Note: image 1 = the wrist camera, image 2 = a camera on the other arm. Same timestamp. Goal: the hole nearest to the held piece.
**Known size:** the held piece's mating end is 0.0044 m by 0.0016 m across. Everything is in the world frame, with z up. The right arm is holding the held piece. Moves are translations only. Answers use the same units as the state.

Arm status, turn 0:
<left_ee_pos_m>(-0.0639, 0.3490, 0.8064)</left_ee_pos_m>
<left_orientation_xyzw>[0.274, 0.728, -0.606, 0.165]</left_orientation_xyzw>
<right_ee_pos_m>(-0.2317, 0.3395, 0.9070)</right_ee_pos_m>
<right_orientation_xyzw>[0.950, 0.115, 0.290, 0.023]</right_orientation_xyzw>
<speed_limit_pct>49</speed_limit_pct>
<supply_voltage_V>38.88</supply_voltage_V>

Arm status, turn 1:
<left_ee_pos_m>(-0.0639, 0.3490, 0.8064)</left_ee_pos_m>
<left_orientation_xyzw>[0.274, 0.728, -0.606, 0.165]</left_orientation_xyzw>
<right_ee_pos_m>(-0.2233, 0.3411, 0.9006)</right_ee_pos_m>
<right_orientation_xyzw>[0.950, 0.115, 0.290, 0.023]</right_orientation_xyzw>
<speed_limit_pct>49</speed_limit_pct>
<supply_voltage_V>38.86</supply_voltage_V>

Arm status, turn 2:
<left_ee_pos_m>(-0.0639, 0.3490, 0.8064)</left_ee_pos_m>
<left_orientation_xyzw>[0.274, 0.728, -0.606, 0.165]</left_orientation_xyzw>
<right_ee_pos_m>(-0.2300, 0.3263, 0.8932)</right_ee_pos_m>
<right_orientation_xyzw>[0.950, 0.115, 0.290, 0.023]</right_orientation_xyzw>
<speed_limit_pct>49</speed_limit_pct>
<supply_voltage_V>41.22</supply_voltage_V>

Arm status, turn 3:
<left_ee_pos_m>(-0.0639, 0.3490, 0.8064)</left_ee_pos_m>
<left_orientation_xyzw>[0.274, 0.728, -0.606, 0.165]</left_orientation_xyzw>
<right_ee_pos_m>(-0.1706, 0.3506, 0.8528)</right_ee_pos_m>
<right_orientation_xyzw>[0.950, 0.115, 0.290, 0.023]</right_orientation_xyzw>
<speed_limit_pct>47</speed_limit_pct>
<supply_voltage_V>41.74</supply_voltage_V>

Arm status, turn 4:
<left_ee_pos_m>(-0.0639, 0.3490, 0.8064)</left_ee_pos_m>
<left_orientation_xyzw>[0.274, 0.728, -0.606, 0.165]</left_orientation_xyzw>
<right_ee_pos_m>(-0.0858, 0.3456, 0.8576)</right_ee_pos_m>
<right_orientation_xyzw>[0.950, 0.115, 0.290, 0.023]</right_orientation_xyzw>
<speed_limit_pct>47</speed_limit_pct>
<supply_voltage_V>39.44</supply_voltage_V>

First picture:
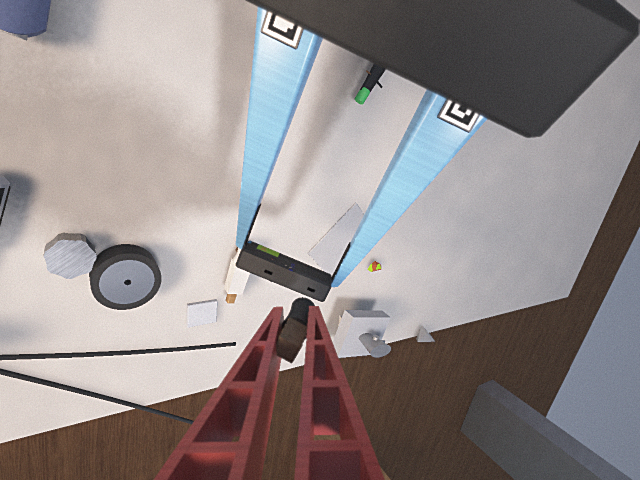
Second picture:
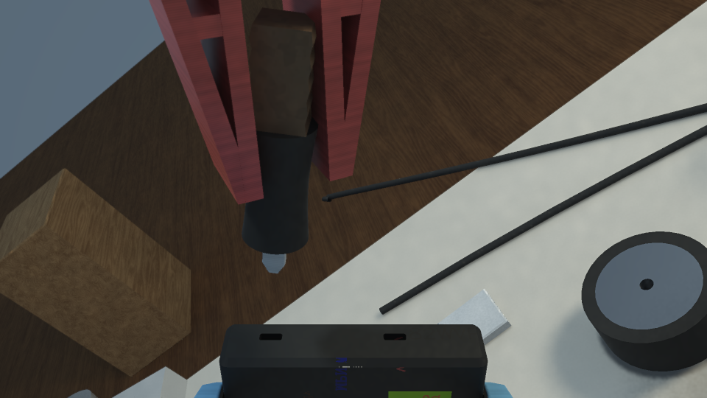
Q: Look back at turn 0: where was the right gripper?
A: (-0.2317, 0.3395, 0.9070)
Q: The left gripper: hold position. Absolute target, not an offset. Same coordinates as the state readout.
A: (-0.0639, 0.3490, 0.8064)
